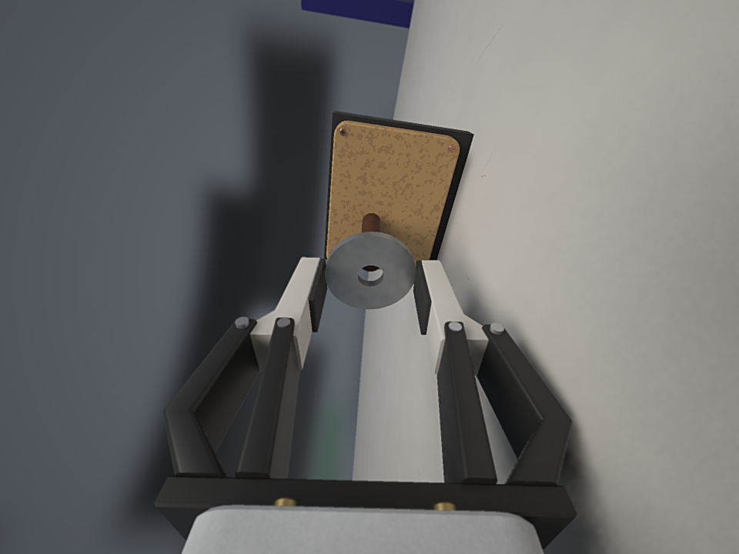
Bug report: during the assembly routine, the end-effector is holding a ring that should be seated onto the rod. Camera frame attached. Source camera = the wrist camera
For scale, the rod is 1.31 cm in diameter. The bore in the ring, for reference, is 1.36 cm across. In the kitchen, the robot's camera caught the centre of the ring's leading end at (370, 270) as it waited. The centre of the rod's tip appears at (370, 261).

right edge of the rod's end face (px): (382, 262)

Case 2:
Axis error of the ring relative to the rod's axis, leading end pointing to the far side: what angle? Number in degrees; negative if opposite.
-4

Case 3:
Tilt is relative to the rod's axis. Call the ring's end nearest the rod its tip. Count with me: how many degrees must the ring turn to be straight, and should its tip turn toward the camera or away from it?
4 degrees, away from the camera.
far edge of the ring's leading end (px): (369, 303)

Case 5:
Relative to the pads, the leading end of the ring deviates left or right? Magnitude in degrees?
left, 3°
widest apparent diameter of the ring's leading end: 89 px
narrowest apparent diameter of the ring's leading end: 72 px
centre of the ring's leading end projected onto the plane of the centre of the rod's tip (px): (370, 261)

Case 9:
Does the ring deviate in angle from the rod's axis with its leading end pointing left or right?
left

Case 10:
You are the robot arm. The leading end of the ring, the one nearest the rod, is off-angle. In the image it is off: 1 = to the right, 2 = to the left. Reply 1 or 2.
2
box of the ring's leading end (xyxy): [325, 231, 414, 303]
